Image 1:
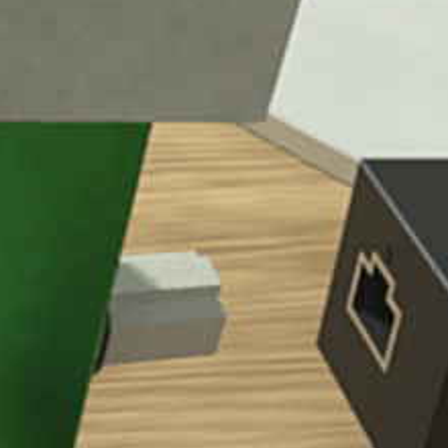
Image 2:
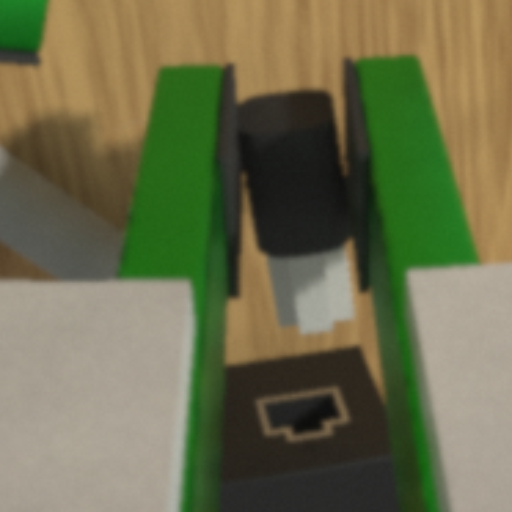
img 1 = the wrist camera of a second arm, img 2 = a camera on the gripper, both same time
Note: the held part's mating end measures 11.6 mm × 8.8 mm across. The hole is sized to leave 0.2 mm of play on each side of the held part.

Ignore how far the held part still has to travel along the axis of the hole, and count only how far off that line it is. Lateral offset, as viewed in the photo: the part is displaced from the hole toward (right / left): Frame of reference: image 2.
Right
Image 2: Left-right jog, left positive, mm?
2.8 mm
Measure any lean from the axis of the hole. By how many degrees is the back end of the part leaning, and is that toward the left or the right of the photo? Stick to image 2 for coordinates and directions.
5°, toward the left.
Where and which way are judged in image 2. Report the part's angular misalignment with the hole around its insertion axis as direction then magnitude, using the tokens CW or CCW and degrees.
CW 10
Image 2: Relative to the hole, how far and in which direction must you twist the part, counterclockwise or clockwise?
Twist it 10° counterclockwise.
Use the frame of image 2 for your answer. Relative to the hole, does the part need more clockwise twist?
No.
